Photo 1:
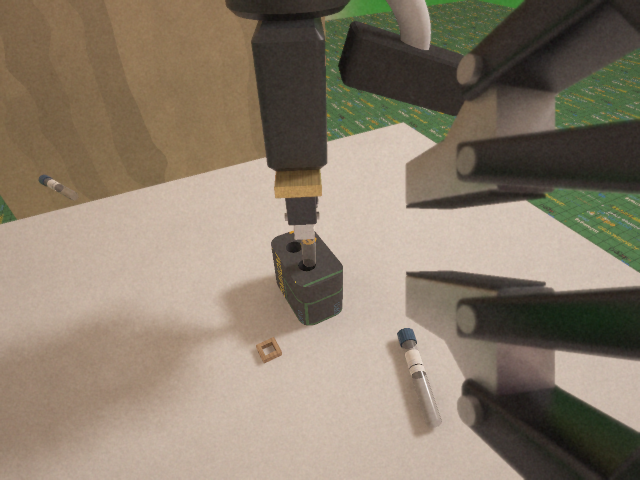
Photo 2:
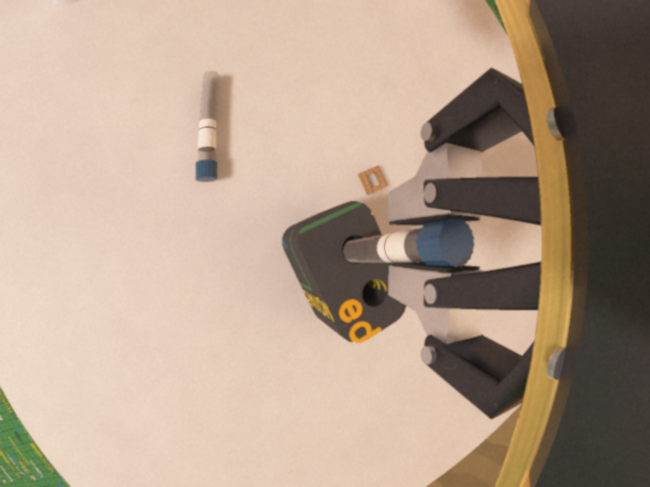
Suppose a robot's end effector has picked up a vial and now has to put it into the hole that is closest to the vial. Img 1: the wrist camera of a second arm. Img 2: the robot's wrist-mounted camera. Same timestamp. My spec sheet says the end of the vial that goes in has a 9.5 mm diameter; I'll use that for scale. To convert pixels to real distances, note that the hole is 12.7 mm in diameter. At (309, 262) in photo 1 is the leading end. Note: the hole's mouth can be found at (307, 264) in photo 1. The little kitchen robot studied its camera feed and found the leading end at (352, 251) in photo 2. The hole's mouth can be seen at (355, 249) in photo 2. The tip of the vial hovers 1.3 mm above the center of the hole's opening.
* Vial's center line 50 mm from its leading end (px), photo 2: (422, 245)
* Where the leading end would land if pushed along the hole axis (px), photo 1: (309, 264)
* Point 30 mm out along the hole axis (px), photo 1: (304, 232)
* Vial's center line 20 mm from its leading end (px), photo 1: (308, 242)
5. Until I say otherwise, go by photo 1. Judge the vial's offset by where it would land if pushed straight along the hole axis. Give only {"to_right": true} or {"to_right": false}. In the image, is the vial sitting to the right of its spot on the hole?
{"to_right": true}
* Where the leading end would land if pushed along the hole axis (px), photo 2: (351, 251)
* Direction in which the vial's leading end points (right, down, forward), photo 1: [0.03, 0.73, 0.69]
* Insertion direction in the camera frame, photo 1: [0.03, 0.76, 0.65]
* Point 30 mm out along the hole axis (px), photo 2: (390, 249)
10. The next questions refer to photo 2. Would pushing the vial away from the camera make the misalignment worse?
No
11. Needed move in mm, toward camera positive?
-1.9 mm
